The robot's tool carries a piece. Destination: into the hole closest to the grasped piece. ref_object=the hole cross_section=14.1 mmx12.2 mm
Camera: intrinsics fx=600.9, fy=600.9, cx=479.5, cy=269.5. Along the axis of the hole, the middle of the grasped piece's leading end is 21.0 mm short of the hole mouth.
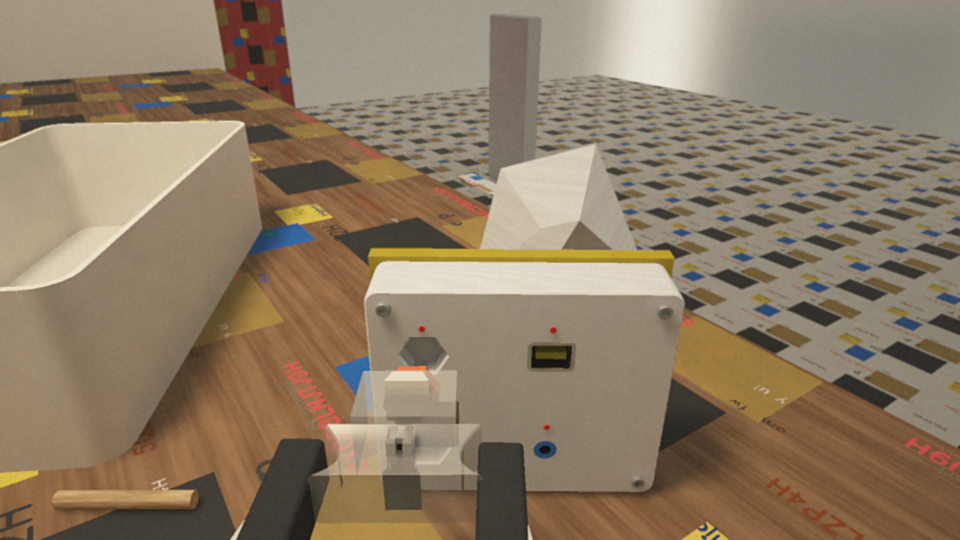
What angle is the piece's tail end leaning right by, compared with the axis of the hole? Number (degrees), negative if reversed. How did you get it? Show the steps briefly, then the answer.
Leading end at (414, 384)
30 mm back along its center line: (401, 467)
If it were straight, that would be at (399, 469)
The difference has a component of 2.1 px right
At about 4.63 px/mm, that's 2.1 / 4.63 = 0.5 mm
Its tail end leans asin(0.5 / 30) = 1° that way, so its leading end points left
So: 1
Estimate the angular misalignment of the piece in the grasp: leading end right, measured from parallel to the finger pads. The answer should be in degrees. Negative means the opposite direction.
-2
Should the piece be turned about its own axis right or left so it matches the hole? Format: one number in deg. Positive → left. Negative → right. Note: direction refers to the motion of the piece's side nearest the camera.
0
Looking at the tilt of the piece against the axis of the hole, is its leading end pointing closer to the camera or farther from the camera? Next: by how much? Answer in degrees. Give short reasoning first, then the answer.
Leading end at (414, 384)
30 mm back along its center line: (401, 467)
If it were straight, that would be at (399, 469)
The difference has a component of 2.1 px closer to the camera
At about 3.45 px/mm, that's 2.1 / 3.45 = 0.6 mm
Its tail end leans asin(0.6 / 30) = 1° that way, so its leading end points farther from the camera
So: 1 degree farther
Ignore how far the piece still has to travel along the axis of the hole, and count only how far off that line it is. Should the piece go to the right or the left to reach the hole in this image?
The right
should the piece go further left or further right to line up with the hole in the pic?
further right
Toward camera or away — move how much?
5.4 mm away from the camera.
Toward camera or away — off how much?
5.4 mm toward the camera.
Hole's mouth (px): (423, 356)
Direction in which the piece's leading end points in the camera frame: [-0.01, -0.43, 0.90]
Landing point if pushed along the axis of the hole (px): (421, 340)
